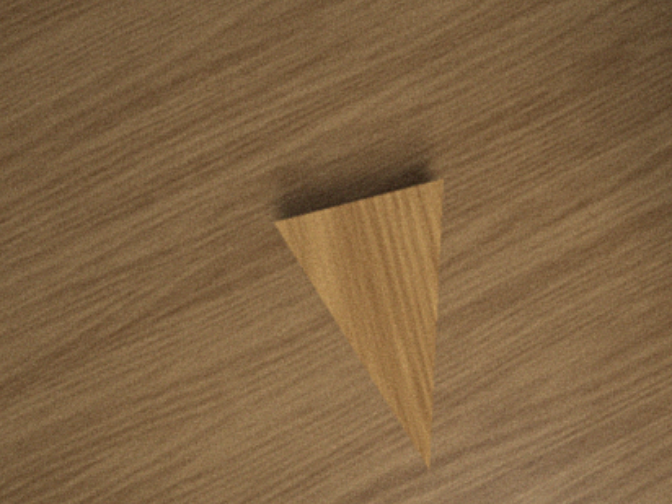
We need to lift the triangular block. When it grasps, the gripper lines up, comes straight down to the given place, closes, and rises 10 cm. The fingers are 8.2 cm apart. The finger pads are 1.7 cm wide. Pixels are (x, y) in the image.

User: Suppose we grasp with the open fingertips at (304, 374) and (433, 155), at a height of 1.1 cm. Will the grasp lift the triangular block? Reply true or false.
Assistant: true
